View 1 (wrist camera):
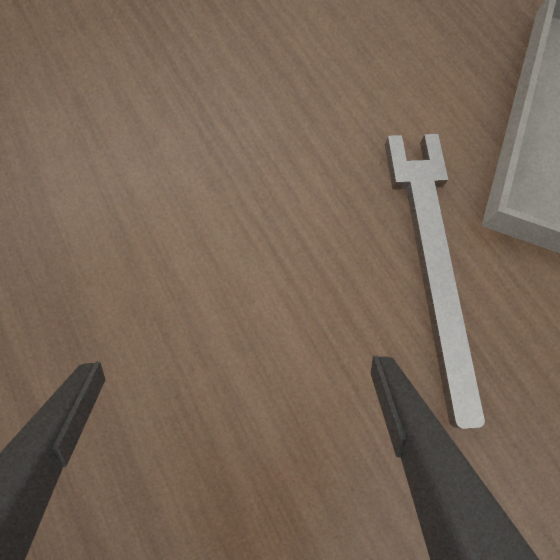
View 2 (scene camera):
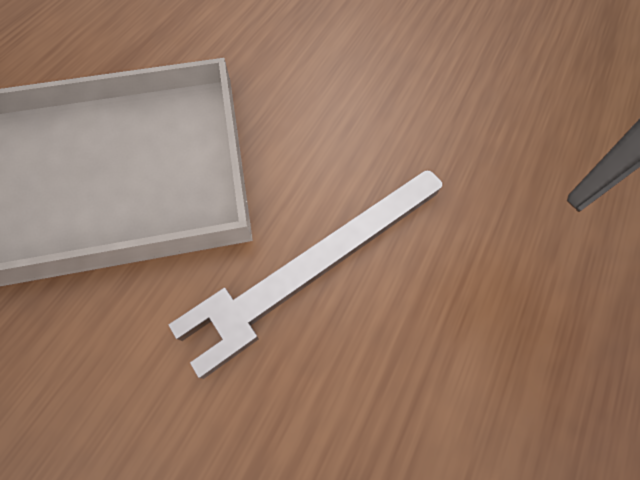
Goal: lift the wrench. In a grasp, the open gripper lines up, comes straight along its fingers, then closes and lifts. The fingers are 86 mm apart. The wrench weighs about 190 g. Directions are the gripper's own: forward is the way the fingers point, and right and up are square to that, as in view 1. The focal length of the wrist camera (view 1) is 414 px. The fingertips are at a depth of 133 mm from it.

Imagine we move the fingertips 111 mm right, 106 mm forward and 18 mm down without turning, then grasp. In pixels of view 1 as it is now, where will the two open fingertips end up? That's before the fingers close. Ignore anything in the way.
[370, 257] and [519, 254]

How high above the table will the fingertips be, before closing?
5 mm

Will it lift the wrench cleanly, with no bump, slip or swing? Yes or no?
Yes

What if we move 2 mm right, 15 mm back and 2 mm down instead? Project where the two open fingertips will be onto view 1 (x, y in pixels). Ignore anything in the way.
[94, 412] and [386, 404]

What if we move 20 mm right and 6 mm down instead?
[169, 382] and [428, 376]

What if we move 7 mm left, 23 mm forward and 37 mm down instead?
[123, 397] and [331, 392]

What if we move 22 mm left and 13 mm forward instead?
[50, 345] and [300, 340]
